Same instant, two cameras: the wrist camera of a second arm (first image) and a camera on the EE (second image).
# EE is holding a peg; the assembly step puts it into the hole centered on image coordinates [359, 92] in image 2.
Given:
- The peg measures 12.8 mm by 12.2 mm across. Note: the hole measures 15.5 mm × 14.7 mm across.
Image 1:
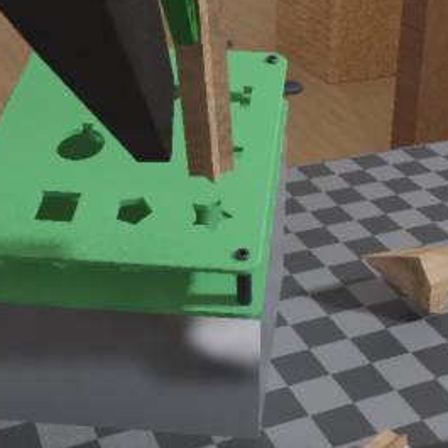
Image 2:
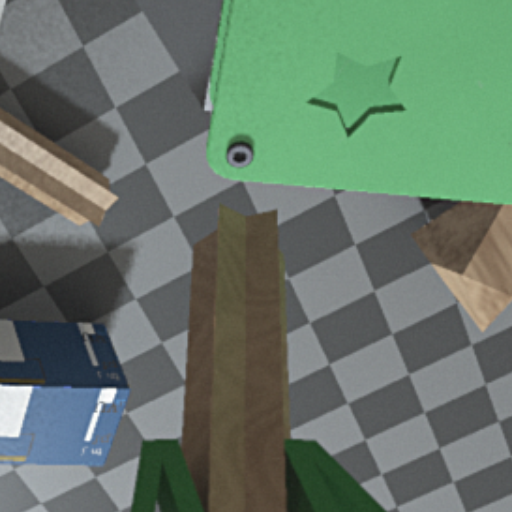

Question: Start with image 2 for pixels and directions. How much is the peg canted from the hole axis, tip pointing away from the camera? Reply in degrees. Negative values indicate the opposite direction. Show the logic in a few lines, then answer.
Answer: Tip at (241, 235)
50 mm back along its center line: (238, 478)
If it were straight, that would be at (238, 481)
The difference has a component of 2.3 px closer to the camera
At about 6.28 px/mm, that's 2.3 / 6.28 = 0.4 mm
Its tail end leans asin(0.4 / 50) = 0° that way
Answer: 0

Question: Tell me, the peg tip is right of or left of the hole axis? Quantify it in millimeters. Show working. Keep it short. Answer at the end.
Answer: Tip at (241, 235), hole at (359, 92)
Gap along the axis ≈ 36.3 mm
Pushed straight in, it lands at (242, 111)
Its miss has a component of 118.0 px left
Scale that way ≈ 6.58 px/mm
Offset = 118.0 / 6.58 = 17.9 mm
Answer: 17.9 mm left
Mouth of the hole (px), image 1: (209, 215)
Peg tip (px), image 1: (210, 169)
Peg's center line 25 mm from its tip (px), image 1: (204, 99)
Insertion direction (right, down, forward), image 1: [0.00, 0.72, 0.69]
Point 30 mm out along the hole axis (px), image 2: (372, 193)
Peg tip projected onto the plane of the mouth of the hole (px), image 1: (217, 256)

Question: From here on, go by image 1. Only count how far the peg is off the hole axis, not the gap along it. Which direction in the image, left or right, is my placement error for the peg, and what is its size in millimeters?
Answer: Right, 1.4 mm

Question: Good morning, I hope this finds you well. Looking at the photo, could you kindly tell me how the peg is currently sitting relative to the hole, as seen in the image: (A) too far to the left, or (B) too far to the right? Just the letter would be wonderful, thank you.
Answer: B
